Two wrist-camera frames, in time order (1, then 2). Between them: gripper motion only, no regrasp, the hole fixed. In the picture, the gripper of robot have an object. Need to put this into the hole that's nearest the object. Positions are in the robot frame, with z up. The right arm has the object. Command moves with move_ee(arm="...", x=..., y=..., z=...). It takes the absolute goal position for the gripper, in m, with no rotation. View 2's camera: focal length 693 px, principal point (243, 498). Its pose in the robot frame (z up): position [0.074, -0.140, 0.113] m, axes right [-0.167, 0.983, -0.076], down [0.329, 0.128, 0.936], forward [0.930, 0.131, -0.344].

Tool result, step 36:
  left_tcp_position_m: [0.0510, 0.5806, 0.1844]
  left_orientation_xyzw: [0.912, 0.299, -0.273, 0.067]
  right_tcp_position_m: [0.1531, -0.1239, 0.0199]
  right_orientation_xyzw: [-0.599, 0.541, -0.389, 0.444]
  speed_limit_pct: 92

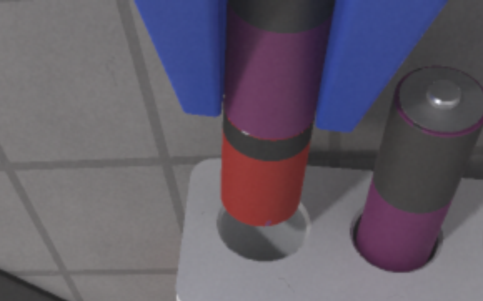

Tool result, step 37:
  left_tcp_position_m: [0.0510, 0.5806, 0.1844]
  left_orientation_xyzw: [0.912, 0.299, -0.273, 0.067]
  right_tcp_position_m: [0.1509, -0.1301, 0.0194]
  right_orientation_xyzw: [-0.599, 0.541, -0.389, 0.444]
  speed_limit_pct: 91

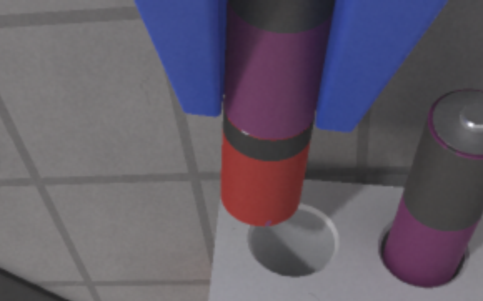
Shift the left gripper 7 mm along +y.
move_ee(arm="left", x=0.0510, y=0.5876, z=0.1844)

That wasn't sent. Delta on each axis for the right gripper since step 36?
[-0.0022, -0.0062, -0.0005]

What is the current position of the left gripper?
[0.0510, 0.5806, 0.1844]
